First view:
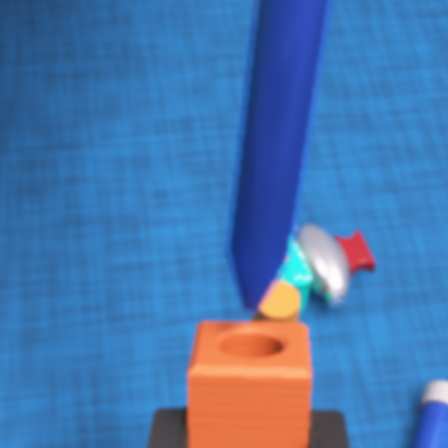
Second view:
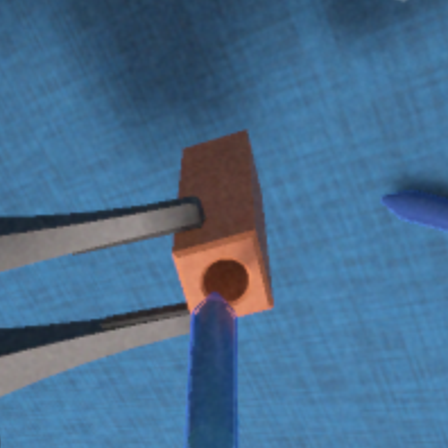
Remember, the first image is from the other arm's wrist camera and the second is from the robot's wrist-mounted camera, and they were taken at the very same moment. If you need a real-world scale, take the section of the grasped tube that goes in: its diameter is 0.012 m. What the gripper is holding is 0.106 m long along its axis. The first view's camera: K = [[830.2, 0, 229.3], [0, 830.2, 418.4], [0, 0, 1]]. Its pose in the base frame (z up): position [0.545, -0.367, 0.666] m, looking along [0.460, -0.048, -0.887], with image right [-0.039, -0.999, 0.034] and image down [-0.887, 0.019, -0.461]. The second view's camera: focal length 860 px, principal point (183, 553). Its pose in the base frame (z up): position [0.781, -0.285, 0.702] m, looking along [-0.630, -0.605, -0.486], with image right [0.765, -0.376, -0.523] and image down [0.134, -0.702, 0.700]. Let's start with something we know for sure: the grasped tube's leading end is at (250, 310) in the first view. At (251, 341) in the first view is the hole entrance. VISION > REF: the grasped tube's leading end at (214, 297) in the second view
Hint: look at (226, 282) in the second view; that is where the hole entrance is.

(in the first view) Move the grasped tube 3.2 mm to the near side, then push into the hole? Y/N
No. That move goes the wrong way. Swing the grasped tube's rear end 6° left and 2° to the far side, pivoting on its leading end. Shift the grasped tube 3.2 mm to the far side. Then guide it straight in.
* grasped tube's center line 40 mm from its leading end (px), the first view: (281, 83)
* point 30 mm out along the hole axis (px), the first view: (255, 186)
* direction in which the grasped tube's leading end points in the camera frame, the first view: [-0.11, 0.84, 0.53]
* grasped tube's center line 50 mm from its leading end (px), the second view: (211, 416)
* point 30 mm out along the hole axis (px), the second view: (227, 334)
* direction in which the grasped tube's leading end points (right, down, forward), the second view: [0.04, -0.74, 0.67]
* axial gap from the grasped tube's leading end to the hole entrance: 7.8 mm
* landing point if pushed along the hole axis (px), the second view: (214, 284)
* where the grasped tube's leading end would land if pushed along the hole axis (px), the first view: (249, 349)
